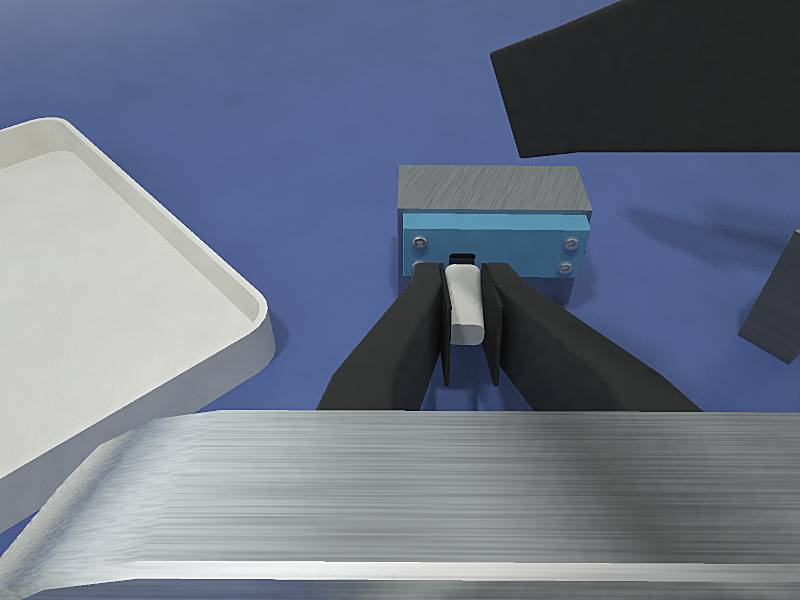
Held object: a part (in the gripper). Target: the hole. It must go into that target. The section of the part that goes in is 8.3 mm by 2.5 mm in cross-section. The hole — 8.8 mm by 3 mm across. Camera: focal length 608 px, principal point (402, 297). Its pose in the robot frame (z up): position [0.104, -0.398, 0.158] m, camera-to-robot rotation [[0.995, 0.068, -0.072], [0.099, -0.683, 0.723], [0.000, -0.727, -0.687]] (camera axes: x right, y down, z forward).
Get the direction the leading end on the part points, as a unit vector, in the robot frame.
[-0.05, 1.00, -0.04]

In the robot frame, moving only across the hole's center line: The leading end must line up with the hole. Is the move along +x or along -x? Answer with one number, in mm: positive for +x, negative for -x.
+1

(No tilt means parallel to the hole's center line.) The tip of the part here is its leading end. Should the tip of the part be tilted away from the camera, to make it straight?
No

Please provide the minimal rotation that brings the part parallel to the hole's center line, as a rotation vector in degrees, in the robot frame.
[2, 0, 2]

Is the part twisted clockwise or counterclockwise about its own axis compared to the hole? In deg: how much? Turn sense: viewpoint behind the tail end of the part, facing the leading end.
0.0°

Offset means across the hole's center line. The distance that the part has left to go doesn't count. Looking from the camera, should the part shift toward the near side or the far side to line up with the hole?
Far side

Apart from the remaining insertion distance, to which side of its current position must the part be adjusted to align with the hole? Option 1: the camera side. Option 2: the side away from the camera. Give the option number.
2
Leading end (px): (461, 260)
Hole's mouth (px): (462, 256)
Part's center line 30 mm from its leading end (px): (464, 323)
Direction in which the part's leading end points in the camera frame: [0.05, -0.66, 0.75]
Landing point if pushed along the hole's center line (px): (461, 254)
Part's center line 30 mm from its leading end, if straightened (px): (467, 326)
